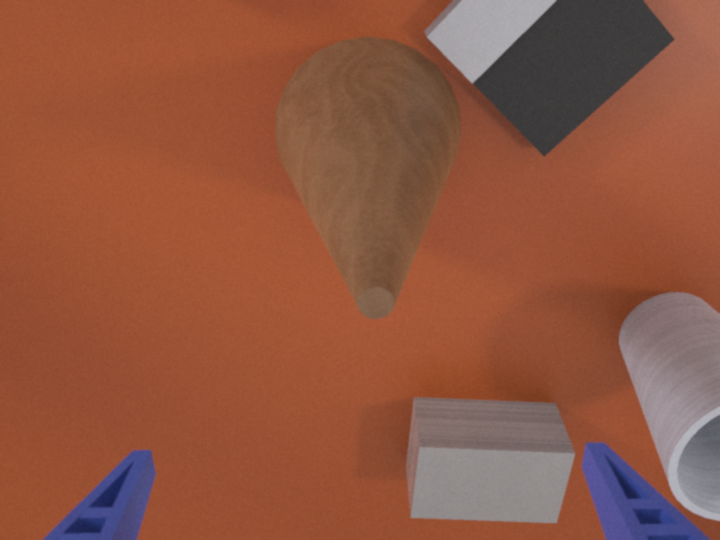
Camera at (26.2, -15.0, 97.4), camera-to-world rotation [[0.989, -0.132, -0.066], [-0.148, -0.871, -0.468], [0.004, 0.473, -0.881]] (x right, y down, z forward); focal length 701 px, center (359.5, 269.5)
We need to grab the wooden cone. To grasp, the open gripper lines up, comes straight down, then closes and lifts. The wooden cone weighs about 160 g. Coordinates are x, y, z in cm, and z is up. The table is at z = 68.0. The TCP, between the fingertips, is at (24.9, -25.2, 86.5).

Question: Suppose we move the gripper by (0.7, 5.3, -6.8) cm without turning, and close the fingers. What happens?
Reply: The fingers miss it, and close on air.
